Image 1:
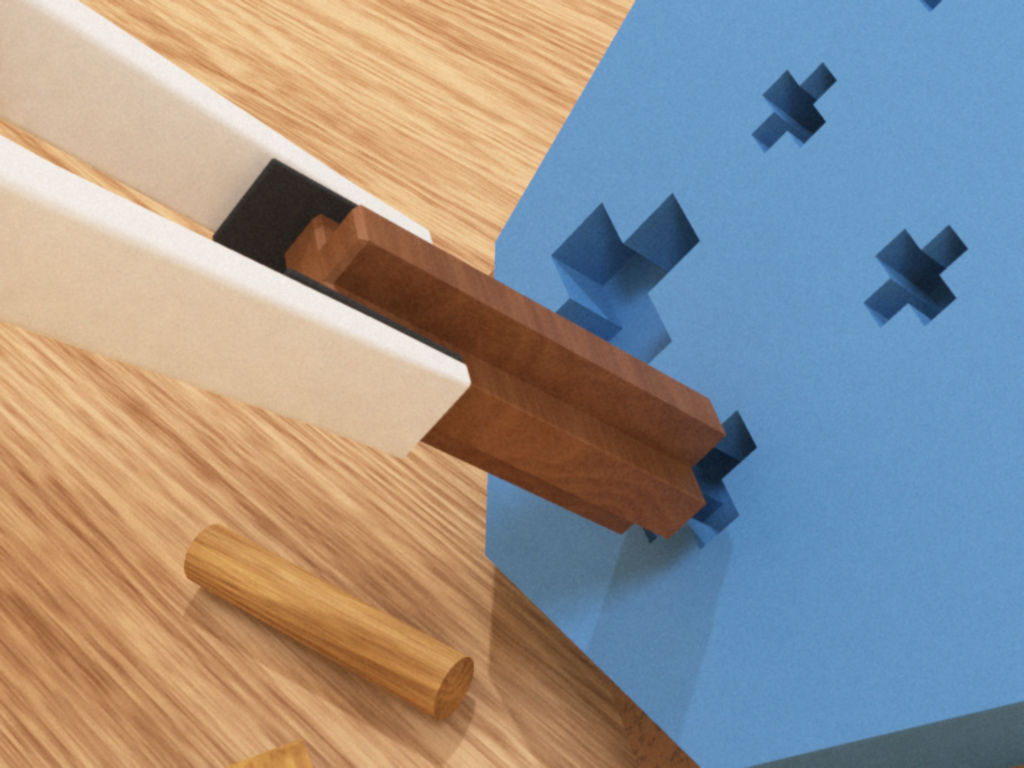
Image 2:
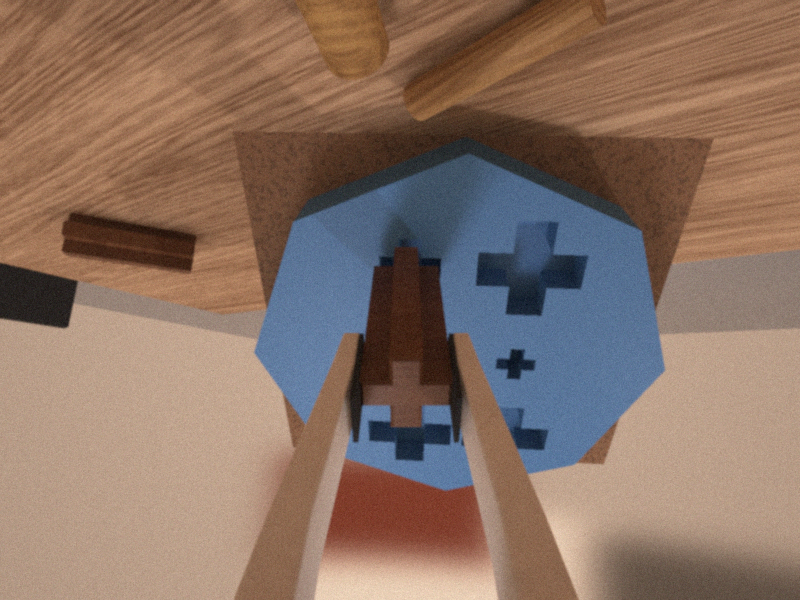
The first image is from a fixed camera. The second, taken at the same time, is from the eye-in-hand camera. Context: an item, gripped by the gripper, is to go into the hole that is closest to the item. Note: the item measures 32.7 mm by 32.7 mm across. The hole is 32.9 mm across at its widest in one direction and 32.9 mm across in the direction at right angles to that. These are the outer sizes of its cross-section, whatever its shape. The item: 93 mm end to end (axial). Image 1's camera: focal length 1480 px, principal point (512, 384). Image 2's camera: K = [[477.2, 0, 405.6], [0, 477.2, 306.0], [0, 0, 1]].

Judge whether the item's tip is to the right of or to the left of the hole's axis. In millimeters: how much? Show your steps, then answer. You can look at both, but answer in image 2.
Tip at (406, 275), hole at (410, 267)
Gap along the axis ≈ 8.6 mm
Pushed straight in, it lands at (407, 267)
Its miss has a component of 2.9 px to the left
Scale that way ≈ 1.87 px/mm
Offset = 2.9 / 1.87 = 1.6 mm
=> 1.6 mm left

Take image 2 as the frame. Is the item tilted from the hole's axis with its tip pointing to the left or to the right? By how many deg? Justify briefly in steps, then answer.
Tip at (406, 275)
50 mm back along its center line: (406, 328)
If it were straight, that would be at (398, 331)
The difference has a component of 7.5 px to the right
At about 2.32 px/mm, that's 7.5 / 2.32 = 3.2 mm
Its tail end leans asin(3.2 / 50) = 4° that way, so its tip points to the left
=> 4 deg left

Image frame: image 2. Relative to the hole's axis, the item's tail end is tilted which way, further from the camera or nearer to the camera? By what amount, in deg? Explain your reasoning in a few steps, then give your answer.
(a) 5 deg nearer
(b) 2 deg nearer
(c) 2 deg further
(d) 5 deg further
Tip at (406, 275)
50 mm back along its center line: (406, 328)
If it were straight, that would be at (398, 331)
The difference has a component of 3.7 px nearer to the camera
At about 1.88 px/mm, that's 3.7 / 1.88 = 2.0 mm
Its tail end leans asin(2.0 / 50) = 2° that way, so its tip points further from the camera
=> b

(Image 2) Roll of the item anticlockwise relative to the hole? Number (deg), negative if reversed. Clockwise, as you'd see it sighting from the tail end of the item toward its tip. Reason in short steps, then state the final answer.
Across its tip, its midline runs from (377, 275) to (435, 275)
Matched to the hole, that would run from (377, 275) to (435, 275)
So it's rolled about 0°
=> 0
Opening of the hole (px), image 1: (693, 477)
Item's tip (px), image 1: (669, 469)
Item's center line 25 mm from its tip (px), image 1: (583, 425)
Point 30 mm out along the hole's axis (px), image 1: (598, 429)
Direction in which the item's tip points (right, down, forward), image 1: [0.76, 0.39, 0.53]
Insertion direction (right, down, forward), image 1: [0.72, 0.36, 0.59]
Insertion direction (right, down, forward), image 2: [0.07, -0.54, 0.84]
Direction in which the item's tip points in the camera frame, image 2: [0.00, -0.51, 0.86]
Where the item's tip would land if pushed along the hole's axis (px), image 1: (695, 482)

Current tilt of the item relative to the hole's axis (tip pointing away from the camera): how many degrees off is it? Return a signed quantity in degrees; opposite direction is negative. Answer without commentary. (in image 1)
-4

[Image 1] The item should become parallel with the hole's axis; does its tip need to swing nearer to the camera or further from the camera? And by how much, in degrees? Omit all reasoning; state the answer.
4 deg further
